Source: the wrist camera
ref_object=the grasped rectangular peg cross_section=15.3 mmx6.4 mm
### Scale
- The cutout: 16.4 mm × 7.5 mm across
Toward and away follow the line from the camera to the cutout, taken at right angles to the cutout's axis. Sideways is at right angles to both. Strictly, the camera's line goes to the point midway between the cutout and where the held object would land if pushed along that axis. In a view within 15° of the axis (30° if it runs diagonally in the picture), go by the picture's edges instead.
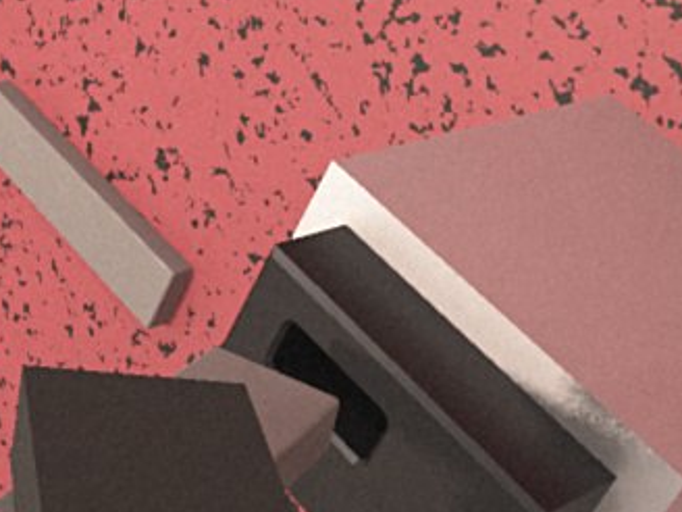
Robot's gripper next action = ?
Swing the grasped rectangular peg's back end 9° up in the image and 16° away from the camera, pivoting on its leading end. Twist it 17° clockwise, as seen from its back end. Move the grasped rectangular peg 1.6 mm down in the image and 6.7 mm away from the camera. Then push it straight in.
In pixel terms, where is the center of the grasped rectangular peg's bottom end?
[269, 396]
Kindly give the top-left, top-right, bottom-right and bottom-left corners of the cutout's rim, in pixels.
[289, 320], [387, 420], [360, 465], [265, 364]
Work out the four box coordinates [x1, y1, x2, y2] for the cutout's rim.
[265, 320, 387, 465]
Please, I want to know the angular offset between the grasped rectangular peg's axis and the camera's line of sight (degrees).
29
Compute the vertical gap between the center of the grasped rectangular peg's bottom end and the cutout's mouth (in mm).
16.1
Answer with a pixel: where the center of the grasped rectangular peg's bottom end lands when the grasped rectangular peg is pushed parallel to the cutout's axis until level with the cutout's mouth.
[358, 363]
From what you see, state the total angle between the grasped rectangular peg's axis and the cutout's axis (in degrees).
18
